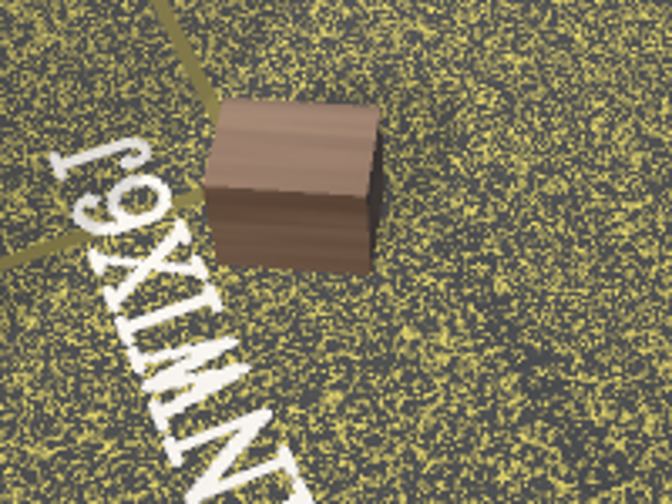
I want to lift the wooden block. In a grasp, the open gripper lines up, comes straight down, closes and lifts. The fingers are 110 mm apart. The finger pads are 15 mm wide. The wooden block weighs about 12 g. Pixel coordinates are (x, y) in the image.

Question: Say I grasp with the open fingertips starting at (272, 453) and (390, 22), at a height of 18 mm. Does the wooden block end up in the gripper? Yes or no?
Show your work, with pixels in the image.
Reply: Way in: clear.
The fingers overlap it by 7 mm from their tips.
Width at the pads: 24 mm
Once gripped, the pads press on it head-on.
Weight: about 12 g
Center of mass: (298, 186), 11 mm horizontally from the middle of where it's gripped
The pads can hold that.
Answer: Yes
